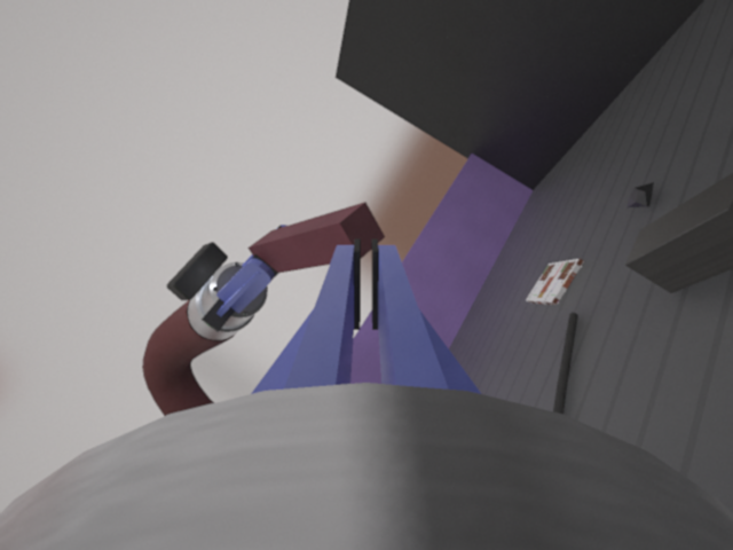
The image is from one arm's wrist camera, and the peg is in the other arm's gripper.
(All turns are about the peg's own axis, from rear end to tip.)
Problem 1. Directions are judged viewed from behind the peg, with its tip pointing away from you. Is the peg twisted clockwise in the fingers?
No

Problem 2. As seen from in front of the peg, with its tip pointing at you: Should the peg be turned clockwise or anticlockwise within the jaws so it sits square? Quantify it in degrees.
12 deg anticlockwise
